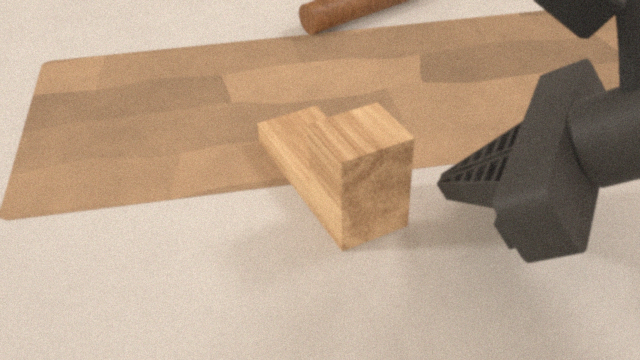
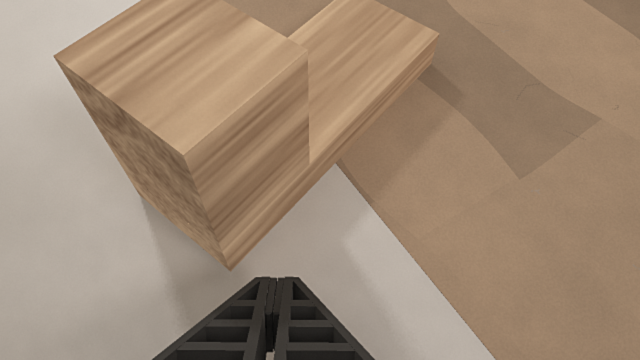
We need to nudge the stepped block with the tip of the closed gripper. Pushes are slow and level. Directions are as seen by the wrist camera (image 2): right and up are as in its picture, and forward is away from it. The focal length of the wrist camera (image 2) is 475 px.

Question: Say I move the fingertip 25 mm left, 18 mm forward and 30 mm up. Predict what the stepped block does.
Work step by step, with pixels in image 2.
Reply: The push goes from [277, 295] to [201, 183].
In image 2, it goes mostly up.
The center of mass is at [257, 113]. Projected to the push's height, it's at [258, 117].
The push's line passes left of the center of mass.
Pushing up, left of the center of mass, turns it clockwise.
Answer: It slides, and turns clockwise by about 20° (seen from above).

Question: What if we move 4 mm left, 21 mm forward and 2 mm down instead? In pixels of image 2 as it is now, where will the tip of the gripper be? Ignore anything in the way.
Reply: [269, 286]

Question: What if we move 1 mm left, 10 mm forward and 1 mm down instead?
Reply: [277, 289]

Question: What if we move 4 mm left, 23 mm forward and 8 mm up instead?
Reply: [271, 253]

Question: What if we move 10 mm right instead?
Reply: [317, 295]

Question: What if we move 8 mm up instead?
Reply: [277, 264]

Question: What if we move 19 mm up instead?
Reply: [277, 223]

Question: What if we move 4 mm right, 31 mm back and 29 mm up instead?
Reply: [285, 188]
